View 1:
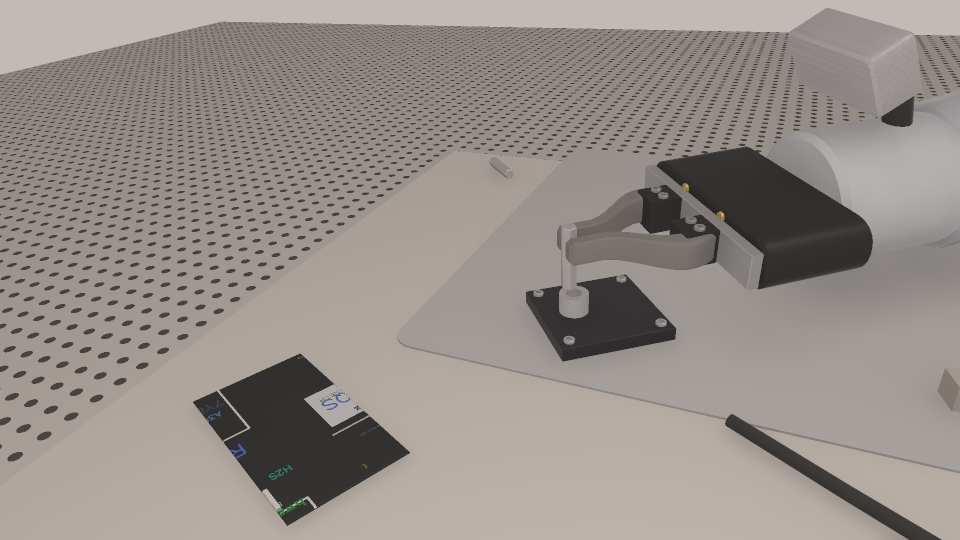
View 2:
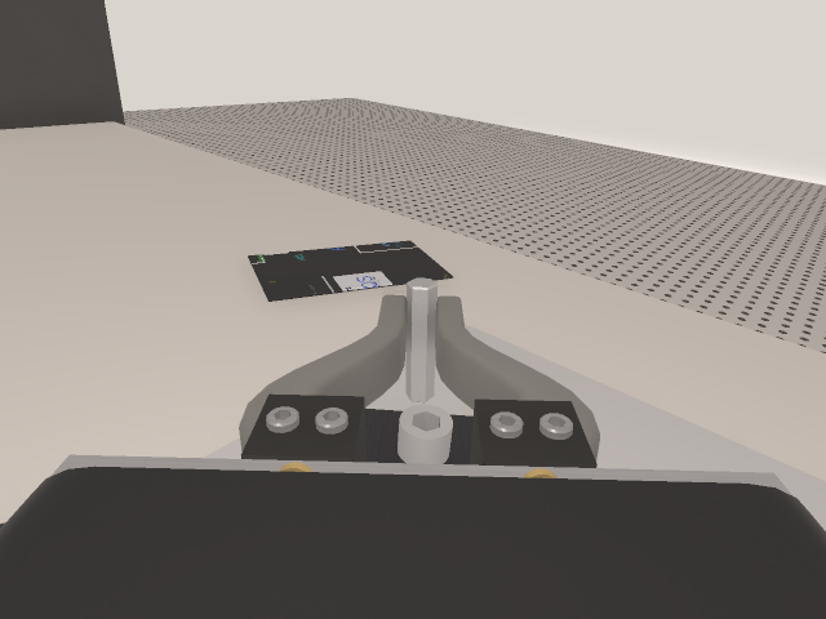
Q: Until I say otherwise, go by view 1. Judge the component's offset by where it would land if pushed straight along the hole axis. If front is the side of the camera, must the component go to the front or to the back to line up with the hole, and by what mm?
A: To the back, 4 mm.
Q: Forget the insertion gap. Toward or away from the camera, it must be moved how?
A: Away from the camera
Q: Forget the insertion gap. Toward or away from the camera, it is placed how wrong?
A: Too much toward the camera
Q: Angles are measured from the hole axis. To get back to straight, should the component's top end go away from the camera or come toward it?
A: Away
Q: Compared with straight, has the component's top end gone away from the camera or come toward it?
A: Toward
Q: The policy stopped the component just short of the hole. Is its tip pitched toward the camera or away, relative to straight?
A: Its tip is pitched away from the camera.
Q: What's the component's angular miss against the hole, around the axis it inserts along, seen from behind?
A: 22 degrees counterclockwise
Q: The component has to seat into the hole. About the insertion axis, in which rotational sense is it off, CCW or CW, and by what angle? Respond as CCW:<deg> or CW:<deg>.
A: CCW:22
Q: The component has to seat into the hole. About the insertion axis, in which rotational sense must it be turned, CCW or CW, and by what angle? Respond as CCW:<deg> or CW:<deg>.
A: CW:22
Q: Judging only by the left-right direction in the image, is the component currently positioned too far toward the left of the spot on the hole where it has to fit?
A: Yes
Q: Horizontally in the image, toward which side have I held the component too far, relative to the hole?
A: The left.
